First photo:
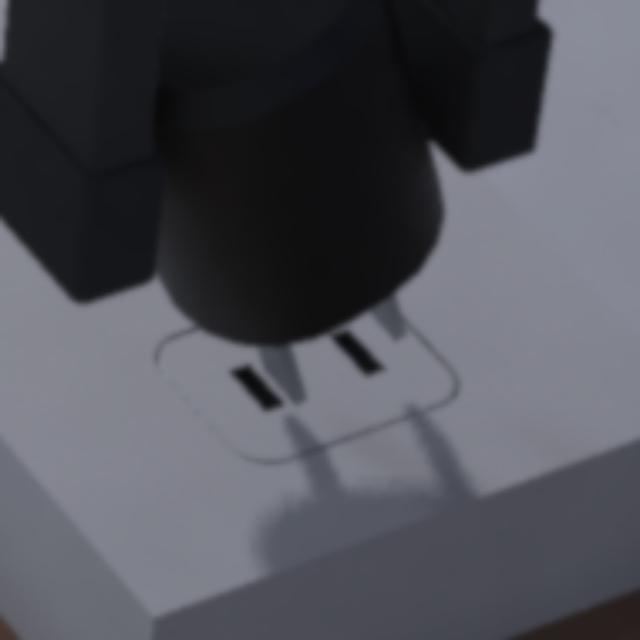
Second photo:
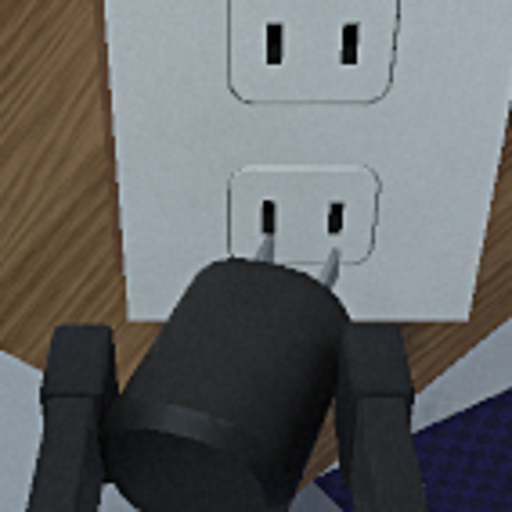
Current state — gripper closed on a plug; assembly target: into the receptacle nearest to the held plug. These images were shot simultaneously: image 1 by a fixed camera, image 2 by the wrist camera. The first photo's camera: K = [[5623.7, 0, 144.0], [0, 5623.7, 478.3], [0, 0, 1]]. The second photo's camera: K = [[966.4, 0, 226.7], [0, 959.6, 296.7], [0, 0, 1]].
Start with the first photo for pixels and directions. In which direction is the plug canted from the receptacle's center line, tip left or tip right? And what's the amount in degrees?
14.5 deg right
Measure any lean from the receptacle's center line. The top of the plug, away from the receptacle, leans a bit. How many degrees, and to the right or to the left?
14.5° to the left
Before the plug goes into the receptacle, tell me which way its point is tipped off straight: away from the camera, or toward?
Away
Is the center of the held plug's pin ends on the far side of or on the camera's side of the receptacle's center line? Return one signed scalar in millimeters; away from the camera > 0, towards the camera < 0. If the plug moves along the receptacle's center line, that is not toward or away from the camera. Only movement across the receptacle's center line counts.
-3.5
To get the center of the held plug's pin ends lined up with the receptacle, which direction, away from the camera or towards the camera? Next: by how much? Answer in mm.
3.5 mm away
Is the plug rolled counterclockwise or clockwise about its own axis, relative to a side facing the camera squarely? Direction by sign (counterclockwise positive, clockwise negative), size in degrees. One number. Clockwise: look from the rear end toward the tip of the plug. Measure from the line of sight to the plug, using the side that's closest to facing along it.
20.2
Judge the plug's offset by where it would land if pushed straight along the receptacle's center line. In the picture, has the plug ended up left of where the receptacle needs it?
No
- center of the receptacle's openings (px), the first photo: (307, 370)
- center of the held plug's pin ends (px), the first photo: (336, 354)
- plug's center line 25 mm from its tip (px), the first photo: (293, 210)
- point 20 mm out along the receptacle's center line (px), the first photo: (325, 225)
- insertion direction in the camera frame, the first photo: [-0.08, 0.74, 0.67]
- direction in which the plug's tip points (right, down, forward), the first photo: [0.20, 0.57, 0.80]
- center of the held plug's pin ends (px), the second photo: (303, 253)
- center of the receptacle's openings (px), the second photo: (302, 218)
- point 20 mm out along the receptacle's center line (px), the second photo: (309, 279)
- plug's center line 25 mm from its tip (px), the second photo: (261, 336)
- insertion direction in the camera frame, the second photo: [0.00, -0.61, 0.80]
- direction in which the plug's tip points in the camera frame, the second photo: [0.34, -0.60, 0.73]
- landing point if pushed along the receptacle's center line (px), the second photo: (301, 237)
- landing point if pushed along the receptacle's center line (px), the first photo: (330, 394)
